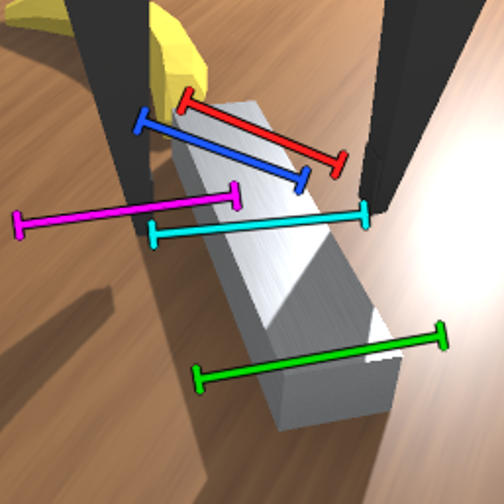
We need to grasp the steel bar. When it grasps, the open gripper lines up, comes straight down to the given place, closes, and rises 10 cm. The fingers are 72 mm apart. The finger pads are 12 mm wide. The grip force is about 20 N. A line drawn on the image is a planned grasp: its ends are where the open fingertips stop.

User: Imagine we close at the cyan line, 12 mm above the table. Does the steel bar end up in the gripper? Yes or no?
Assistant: Yes
